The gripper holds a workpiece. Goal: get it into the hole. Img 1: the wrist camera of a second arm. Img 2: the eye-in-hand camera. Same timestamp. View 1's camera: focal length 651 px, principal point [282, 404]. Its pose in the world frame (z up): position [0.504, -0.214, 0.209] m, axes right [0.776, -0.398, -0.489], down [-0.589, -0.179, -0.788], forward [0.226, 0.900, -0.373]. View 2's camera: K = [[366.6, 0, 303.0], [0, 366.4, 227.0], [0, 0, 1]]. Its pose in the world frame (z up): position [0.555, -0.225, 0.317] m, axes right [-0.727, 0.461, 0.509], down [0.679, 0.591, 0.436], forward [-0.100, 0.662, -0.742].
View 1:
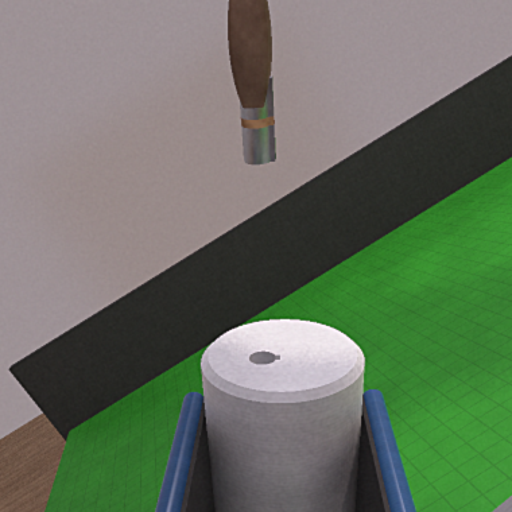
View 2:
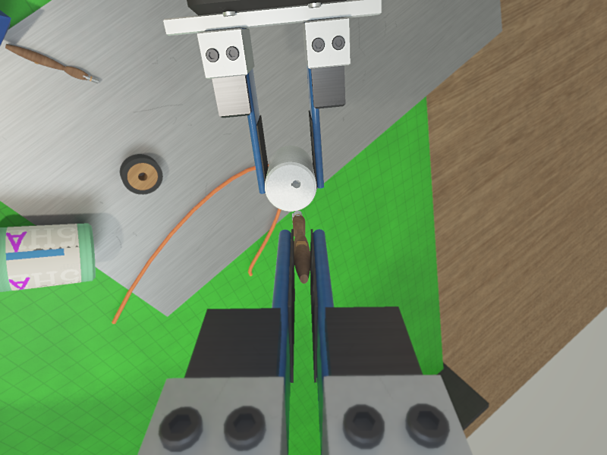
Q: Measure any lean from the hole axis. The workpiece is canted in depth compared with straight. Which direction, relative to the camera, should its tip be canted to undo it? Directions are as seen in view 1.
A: Toward the camera
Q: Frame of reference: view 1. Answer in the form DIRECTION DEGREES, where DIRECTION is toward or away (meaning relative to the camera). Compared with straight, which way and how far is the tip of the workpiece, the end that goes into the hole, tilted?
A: away 3
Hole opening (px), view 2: [296, 184]
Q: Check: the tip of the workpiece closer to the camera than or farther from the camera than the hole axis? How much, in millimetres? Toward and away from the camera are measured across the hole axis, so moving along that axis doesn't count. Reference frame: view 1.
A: Farther, 3.9 mm
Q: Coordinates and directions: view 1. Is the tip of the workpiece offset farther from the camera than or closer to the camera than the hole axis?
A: Farther
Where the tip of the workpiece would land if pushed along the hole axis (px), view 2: [297, 192]
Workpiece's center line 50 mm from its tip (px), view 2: [303, 275]
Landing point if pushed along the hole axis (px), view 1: [263, 345]
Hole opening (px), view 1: [262, 357]
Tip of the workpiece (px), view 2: [297, 214]
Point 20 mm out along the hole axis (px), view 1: [257, 221]
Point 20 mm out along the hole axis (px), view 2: [297, 199]
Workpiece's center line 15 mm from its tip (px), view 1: [249, 26]
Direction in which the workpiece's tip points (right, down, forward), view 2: [-0.05, -0.37, 0.93]
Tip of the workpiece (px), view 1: [257, 160]
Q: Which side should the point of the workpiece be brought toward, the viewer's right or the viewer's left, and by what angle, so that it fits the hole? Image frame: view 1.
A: The viewer's left, 2°
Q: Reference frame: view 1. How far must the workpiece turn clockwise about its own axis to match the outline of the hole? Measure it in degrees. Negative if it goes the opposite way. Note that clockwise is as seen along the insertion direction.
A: -5
